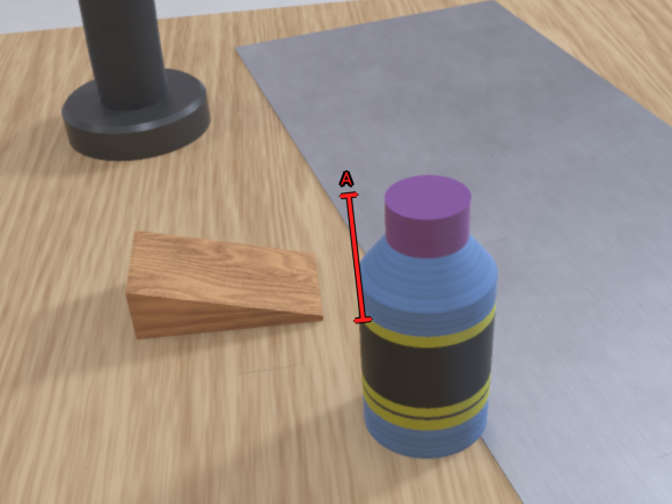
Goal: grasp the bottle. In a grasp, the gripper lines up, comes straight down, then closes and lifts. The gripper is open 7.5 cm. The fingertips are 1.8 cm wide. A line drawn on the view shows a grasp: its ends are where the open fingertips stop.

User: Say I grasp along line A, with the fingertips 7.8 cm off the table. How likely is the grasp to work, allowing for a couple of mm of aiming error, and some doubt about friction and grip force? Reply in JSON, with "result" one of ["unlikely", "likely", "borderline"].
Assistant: {"result": "unlikely"}
